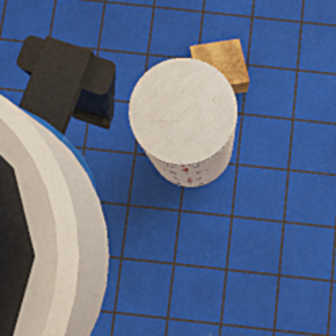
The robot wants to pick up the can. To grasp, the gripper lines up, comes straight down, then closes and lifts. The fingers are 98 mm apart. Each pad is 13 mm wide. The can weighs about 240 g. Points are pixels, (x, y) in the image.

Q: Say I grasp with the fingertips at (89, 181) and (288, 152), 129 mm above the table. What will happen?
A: A finger catches its edge, and pushes it aside.
